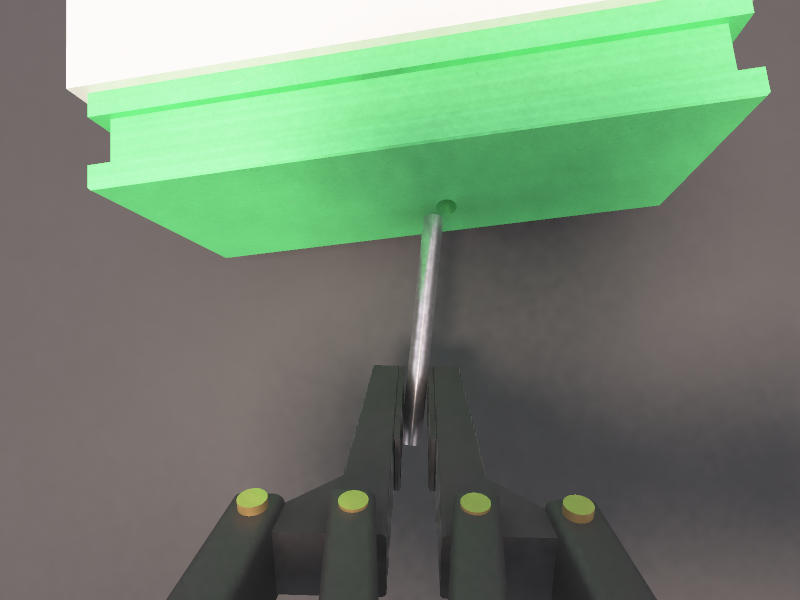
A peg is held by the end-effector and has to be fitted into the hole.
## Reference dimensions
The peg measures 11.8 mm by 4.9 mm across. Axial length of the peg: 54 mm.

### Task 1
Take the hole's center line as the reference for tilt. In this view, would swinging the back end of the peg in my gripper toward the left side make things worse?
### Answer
Yes

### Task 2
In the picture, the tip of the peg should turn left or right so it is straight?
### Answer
left

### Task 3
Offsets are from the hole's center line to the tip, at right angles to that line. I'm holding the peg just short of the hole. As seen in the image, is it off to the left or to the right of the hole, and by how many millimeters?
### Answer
To the left, 4 mm

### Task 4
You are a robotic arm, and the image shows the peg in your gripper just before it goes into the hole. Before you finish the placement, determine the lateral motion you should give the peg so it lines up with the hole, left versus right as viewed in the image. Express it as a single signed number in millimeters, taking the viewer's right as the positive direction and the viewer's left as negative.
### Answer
+4 mm
